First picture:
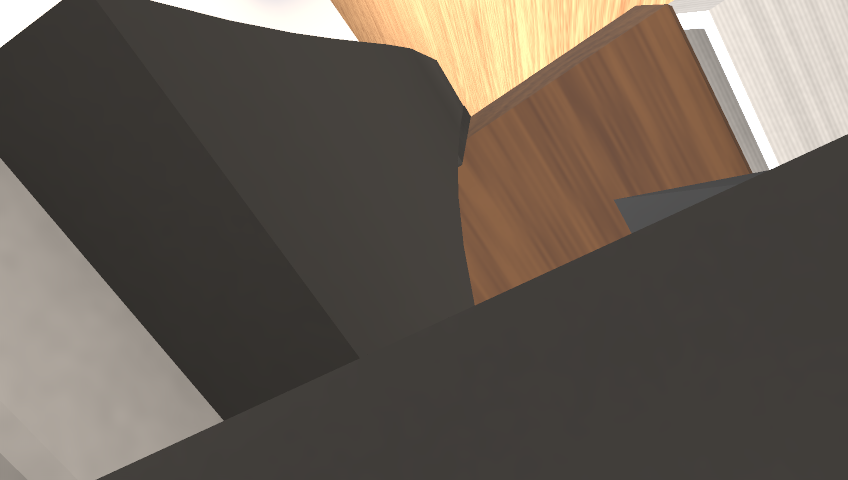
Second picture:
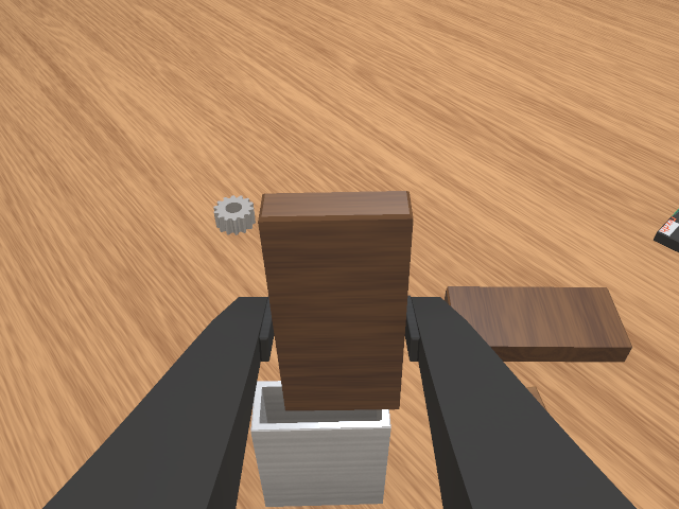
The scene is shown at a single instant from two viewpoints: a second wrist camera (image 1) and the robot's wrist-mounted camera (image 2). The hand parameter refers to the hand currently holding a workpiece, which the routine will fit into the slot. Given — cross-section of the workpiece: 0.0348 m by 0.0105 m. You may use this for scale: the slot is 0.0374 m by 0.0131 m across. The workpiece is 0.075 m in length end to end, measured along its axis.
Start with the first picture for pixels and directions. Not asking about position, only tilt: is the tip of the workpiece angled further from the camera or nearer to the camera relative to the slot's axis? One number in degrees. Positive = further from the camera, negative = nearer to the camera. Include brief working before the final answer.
Tip at (704, 101)
30 mm back along its center line: (542, 208)
If it were straight, that would be at (542, 207)
The difference has a component of 1.3 px further from the camera
At about 1.04 px/mm, that's 1.3 / 1.04 = 1.2 mm
Its back end leans asin(1.2 / 30) = 2° that way, so its tip points nearer to the camera
Answer: -2
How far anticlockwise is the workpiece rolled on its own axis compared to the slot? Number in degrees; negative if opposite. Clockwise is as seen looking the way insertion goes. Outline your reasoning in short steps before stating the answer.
Across its tip, its midline runs from (658, 6) to (746, 187)
Matched to the slot, that would run from (656, 6) to (748, 187)
So it's rolled about 2° clockwise
Answer: -2
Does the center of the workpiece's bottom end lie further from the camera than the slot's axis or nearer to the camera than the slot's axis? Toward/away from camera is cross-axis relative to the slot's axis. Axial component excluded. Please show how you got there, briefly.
The first picture: tip at (704, 101), slot at (730, 136)
The second picture: tip at (342, 397), slot at (320, 403)
Let g be the gap along the axis, d the offset away from the first picture's camera, and s the offset downward in the first picture
s ≈ -6.8 mm
In the first picture it looks 0.1 mm out along the axis: 0.92 g + 0.4 d + 0.01 s = 0.1
In the second picture it looks 1.5 mm out along the axis: 0.54 g + 0.79 d - 0.29 s = 1.5
Solving: g = 0.6 mm, d = -1.0 mm
Answer: Nearer
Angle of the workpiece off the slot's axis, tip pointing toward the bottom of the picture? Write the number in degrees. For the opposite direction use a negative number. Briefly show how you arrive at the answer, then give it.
Tip at (704, 101)
30 mm back along its center line: (542, 208)
If it were straight, that would be at (542, 207)
The difference has a component of 1.2 px toward the bottom of the picture
At about 6.42 px/mm, that's 1.2 / 6.42 = 0.2 mm
Its back end leans asin(0.2 / 30) = 0° that way
Answer: 0
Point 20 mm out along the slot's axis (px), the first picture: (623, 206)
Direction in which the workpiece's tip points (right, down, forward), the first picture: [0.83, -0.55, -0.04]
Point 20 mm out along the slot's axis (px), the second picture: (319, 365)
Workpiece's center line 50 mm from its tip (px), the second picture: (338, 282)
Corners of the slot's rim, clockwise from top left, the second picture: (261, 386), (379, 384), (382, 420), (259, 423)
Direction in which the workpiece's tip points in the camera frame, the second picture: [0.02, 0.75, 0.66]
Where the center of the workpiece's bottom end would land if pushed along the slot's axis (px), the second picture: (342, 398)
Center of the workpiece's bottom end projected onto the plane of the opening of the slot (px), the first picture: (708, 98)
